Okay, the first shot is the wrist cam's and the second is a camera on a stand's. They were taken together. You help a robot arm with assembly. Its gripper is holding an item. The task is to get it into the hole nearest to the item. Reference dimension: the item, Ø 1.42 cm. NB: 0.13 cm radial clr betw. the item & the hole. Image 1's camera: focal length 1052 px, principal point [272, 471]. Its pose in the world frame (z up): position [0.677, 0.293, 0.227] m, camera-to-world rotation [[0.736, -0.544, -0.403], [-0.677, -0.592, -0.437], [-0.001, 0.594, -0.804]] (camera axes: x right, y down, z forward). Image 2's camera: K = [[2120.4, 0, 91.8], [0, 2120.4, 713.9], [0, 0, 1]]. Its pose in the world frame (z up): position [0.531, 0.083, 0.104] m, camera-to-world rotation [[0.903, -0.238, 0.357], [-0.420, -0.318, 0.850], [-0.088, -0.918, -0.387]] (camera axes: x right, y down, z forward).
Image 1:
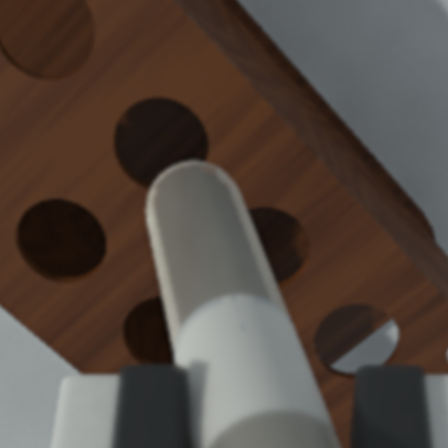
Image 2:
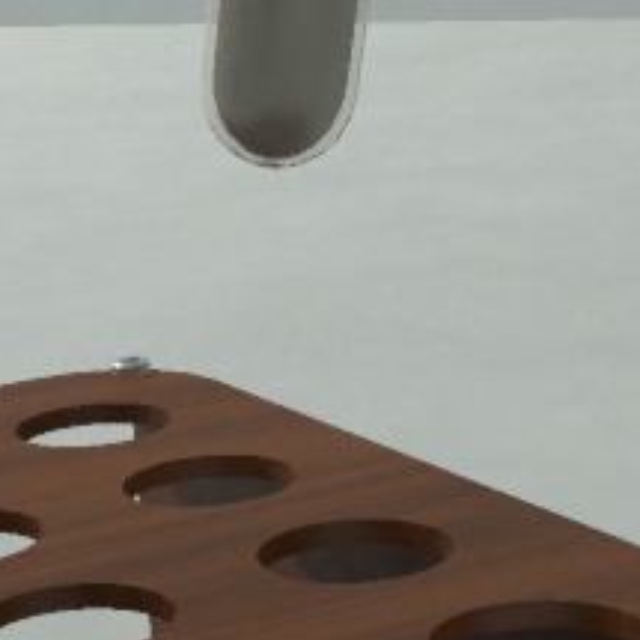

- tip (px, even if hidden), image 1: [189, 193]
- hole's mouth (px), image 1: [161, 145]
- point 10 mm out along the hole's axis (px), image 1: [156, 166]
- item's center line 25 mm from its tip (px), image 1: [211, 266]
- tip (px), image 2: [270, 165]
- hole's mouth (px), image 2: [209, 479]
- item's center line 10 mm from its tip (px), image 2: [283, 52]
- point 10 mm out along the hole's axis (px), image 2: [202, 378]
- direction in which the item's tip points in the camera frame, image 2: [-0.08, 0.89, 0.45]
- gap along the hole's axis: 29.0 mm
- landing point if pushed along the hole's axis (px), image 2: [286, 471]
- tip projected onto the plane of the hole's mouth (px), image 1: [200, 129]

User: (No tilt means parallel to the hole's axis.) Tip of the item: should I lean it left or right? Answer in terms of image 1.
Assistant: Right.

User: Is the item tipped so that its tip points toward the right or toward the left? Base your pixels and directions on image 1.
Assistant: Its tip points toward the left.

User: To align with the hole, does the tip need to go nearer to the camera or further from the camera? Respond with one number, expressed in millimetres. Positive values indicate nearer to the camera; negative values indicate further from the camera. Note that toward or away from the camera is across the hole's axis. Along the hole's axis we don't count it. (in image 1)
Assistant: -4.5

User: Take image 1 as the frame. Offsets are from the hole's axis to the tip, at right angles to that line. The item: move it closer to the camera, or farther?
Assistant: Farther

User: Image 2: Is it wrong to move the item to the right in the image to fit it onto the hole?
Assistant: Yes

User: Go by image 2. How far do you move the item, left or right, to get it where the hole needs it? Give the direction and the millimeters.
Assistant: 7.5 mm left
